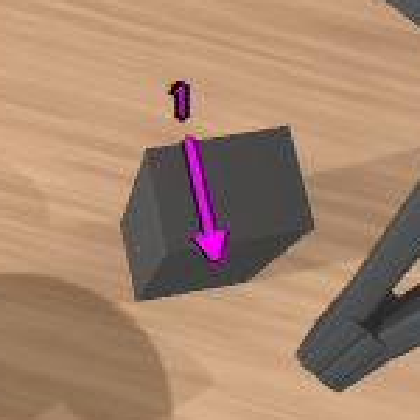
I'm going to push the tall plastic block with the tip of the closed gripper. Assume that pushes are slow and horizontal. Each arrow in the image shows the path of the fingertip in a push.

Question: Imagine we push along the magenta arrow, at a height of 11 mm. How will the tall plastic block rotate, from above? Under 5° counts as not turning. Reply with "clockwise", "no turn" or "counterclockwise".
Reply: clockwise
